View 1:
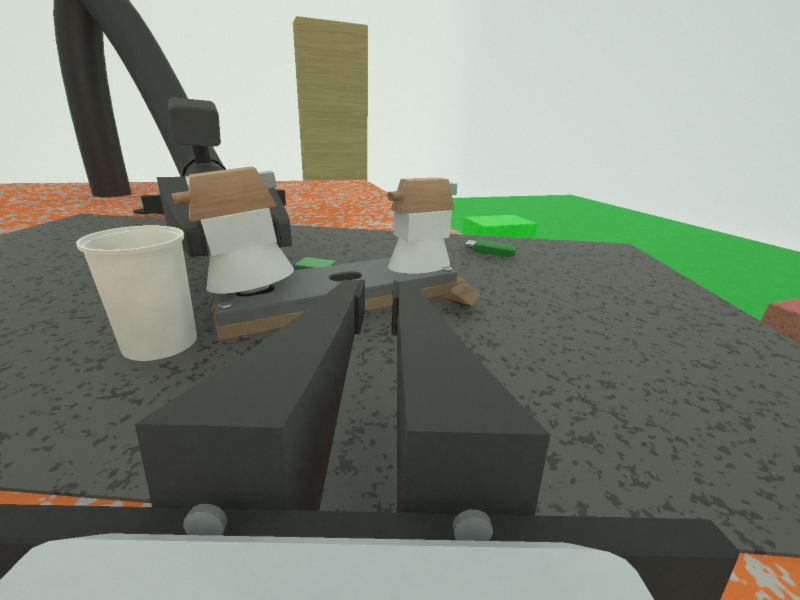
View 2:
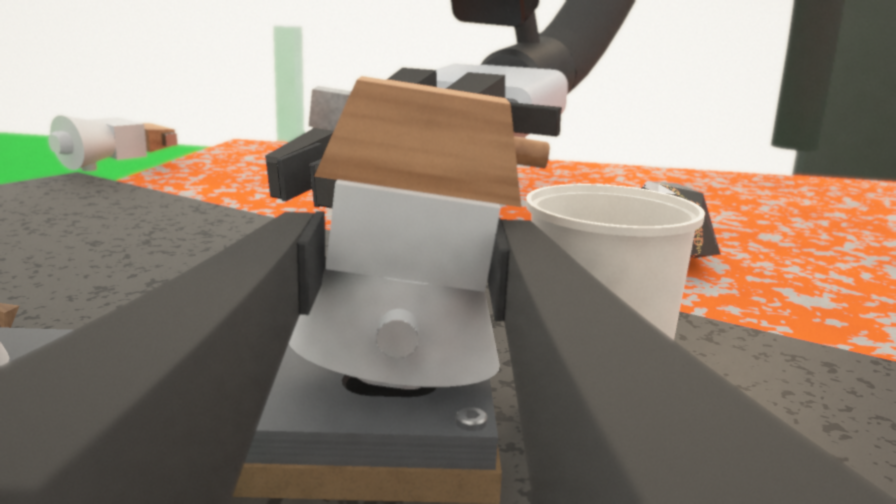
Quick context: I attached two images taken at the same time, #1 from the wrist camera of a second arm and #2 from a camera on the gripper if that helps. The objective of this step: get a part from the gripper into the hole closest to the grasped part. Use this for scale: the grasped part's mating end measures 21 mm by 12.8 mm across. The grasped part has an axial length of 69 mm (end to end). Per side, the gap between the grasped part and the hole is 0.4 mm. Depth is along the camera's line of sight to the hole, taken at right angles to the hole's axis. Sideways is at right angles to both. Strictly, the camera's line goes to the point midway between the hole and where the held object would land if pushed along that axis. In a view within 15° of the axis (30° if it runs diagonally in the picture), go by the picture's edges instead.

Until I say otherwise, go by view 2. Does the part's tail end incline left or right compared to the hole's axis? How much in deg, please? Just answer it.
Right, 7°
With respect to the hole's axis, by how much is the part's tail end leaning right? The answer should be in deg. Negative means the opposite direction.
7
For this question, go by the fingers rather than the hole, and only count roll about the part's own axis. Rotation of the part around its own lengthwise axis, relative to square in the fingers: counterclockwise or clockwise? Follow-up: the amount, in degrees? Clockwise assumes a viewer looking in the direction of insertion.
0°
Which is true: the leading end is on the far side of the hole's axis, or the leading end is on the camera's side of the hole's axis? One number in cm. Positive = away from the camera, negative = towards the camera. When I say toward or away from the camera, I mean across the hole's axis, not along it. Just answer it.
0.0
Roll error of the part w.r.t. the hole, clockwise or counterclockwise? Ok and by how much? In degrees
0°
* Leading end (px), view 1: [254, 288]
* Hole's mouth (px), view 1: [254, 290]
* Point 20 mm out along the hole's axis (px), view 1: [250, 259]
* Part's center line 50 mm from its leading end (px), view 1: [232, 207]
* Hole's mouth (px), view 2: [391, 380]
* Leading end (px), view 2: [391, 376]
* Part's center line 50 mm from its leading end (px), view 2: [420, 176]
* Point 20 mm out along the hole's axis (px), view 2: [392, 304]
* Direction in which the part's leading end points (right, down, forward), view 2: [-0.16, 0.94, 0.31]
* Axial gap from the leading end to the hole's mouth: 0.1 cm
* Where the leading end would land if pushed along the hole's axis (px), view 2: [391, 380]
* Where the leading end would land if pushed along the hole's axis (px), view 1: [254, 290]
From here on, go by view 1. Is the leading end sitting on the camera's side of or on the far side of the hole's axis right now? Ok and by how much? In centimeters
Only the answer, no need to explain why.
0.0 cm
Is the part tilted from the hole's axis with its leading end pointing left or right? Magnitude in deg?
Right, 7°
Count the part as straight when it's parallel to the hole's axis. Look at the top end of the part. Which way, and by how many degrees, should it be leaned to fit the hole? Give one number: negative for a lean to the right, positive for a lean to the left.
-7°
